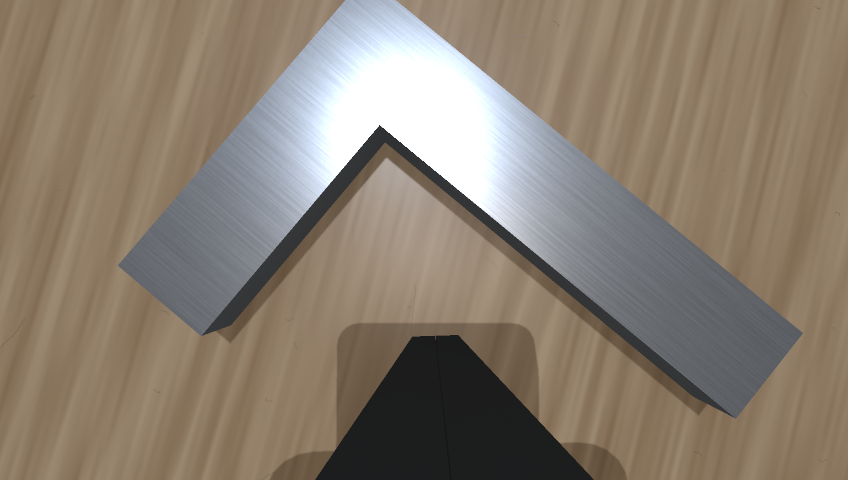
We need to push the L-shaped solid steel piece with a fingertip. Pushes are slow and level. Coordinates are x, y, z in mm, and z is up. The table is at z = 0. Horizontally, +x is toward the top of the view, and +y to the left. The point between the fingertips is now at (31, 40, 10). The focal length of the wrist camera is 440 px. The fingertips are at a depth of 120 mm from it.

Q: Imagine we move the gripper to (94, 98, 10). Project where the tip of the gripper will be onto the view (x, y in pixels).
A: (229, 136)

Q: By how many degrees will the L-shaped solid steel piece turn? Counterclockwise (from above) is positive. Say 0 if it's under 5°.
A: -21
